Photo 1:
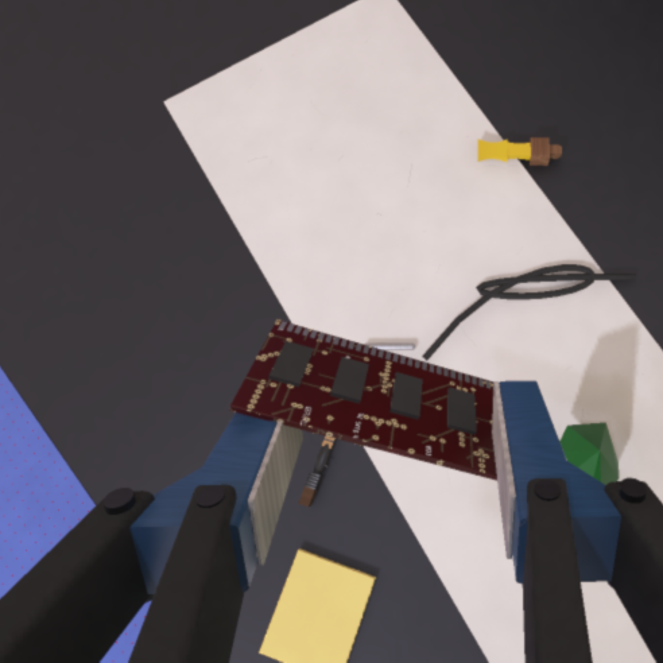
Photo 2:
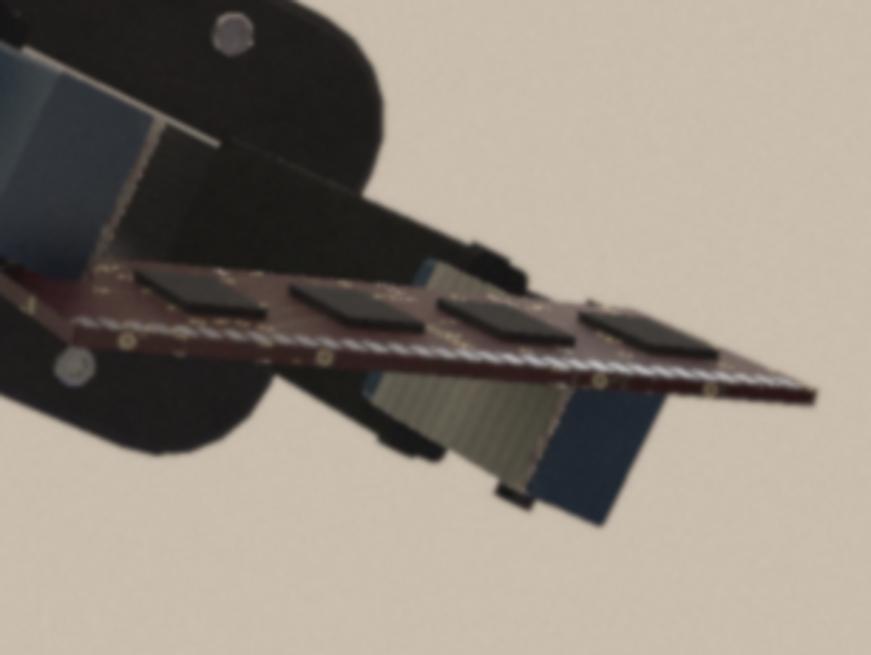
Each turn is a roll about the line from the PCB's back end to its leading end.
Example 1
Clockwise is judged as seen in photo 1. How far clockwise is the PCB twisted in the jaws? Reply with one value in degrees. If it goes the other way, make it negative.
19
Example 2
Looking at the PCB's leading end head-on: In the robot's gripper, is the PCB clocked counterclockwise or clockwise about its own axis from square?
Counterclockwise
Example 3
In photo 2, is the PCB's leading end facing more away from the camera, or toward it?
Toward
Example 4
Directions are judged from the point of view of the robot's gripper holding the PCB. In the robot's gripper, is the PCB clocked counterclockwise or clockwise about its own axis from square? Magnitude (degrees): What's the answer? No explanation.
19 degrees clockwise
